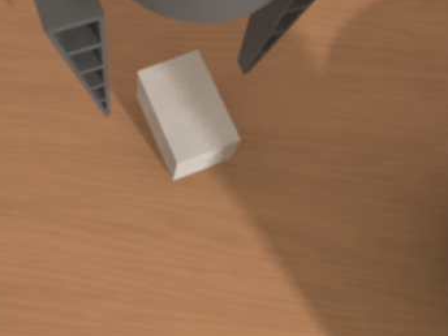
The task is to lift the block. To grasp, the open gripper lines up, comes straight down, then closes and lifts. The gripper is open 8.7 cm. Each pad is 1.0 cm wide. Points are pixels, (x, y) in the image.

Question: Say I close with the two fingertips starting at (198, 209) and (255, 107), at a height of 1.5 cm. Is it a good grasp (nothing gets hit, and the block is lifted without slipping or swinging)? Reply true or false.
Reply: false
